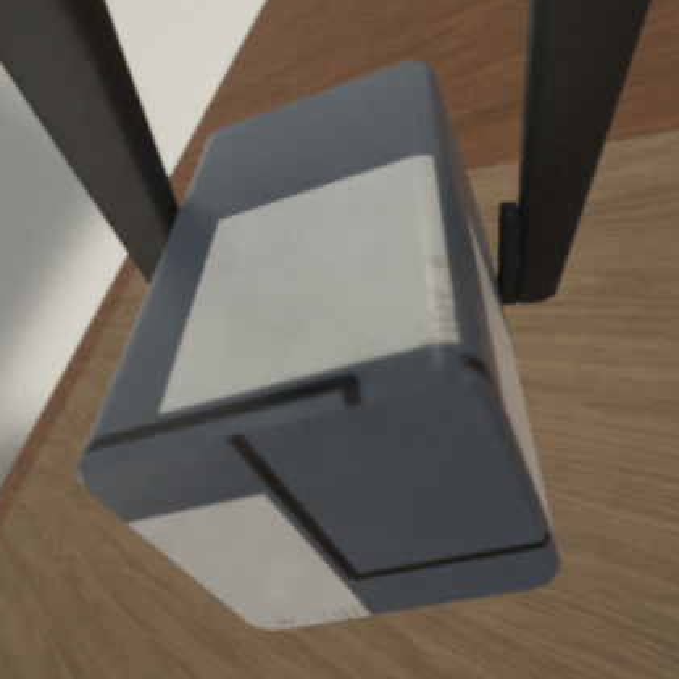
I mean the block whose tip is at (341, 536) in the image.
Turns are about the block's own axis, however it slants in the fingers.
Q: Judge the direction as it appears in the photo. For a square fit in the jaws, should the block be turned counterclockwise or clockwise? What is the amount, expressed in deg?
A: 14.5 degrees clockwise
